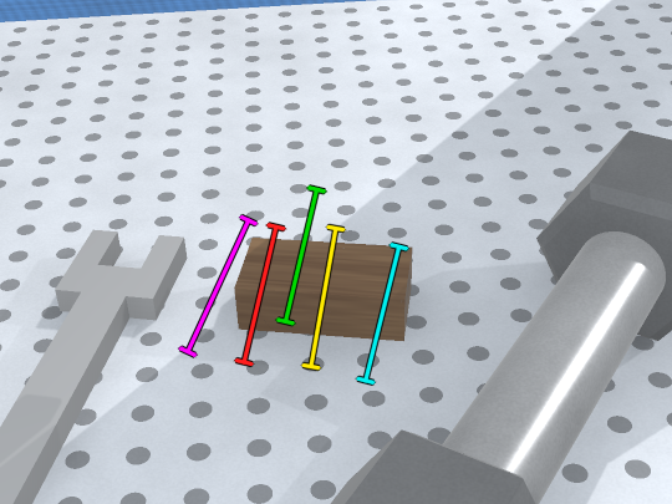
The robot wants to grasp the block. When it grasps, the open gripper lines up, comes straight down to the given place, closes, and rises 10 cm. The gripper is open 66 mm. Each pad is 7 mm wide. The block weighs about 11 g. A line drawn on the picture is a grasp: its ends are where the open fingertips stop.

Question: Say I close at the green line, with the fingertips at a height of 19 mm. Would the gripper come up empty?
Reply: Yes.
